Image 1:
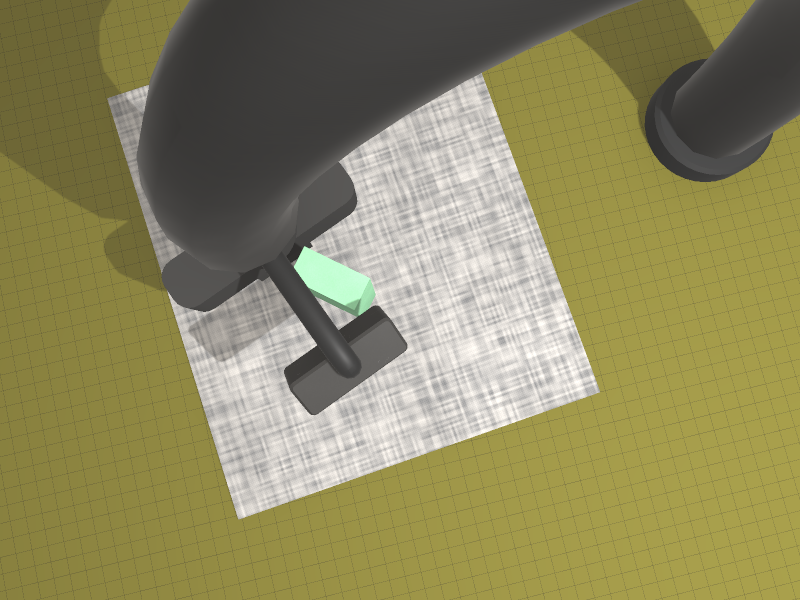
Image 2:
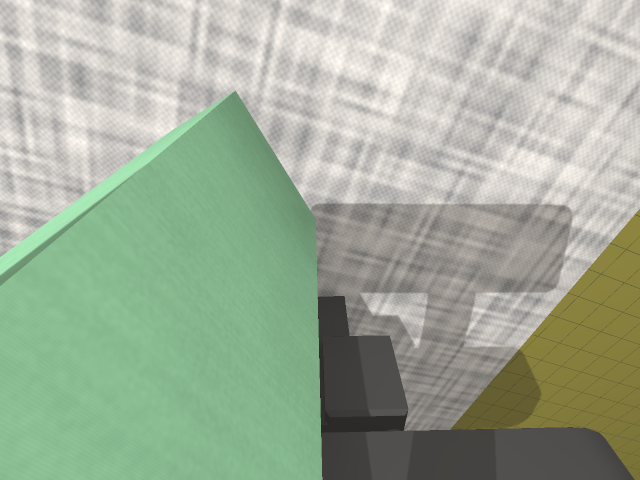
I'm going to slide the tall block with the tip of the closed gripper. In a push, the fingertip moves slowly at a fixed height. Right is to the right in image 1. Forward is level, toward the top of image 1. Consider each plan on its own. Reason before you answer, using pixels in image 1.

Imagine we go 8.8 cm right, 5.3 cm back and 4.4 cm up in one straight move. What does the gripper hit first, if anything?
Path of the gripper's tip: [283, 254] to [402, 322]
Height above the table: 0.8 cm to 5.2 cm
After 0.4 cm, the body of the gripper hits the tall block at [304, 246].
Answer: The tall block

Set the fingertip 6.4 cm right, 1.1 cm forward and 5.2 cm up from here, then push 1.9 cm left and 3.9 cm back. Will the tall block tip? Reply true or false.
Center of mass: [337, 287]
Path: [365, 224] to [336, 283]
The push is 6.0 cm up, and the edge of the base is 1.1 cm past the center of mass.
Tipping takes table friction over about 0.2, and most tables have more.
Answer: true

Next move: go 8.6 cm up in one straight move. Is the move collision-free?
Path of the gripper's tip: [283, 254] to [257, 230]
Height above the table: 0.8 cm to 9.3 cm
Nothing is in the way.
Answer: Yes.
